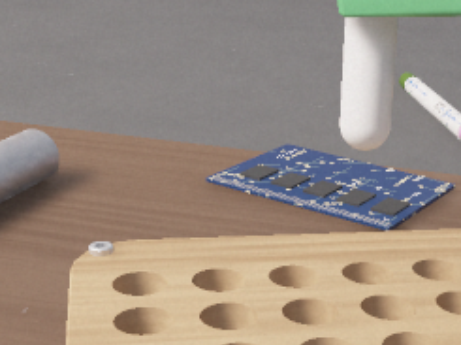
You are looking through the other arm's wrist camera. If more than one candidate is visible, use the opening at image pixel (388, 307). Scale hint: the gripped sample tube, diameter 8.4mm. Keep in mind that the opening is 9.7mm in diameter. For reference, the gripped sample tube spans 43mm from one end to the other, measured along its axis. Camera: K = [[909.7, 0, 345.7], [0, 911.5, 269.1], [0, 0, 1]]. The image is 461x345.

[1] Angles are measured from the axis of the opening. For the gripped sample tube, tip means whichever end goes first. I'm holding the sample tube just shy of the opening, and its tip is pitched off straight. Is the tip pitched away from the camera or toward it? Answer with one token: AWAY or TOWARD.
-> TOWARD
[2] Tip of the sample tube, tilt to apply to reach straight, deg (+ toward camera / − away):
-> -7°
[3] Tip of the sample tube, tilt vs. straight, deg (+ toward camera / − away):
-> 7°
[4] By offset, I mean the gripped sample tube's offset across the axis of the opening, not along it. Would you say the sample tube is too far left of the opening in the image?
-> Yes
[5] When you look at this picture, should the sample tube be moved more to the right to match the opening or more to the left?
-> right
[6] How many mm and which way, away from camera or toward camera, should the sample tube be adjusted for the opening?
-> 2.4 mm toward the camera.
